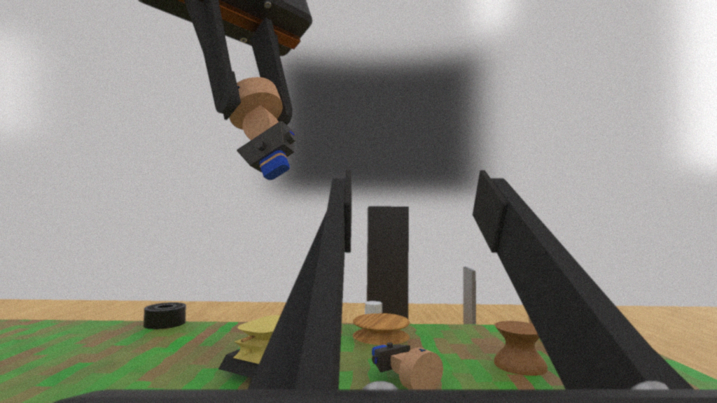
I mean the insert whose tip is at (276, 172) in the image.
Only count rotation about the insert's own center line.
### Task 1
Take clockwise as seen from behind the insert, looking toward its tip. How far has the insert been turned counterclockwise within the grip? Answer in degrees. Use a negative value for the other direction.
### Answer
24
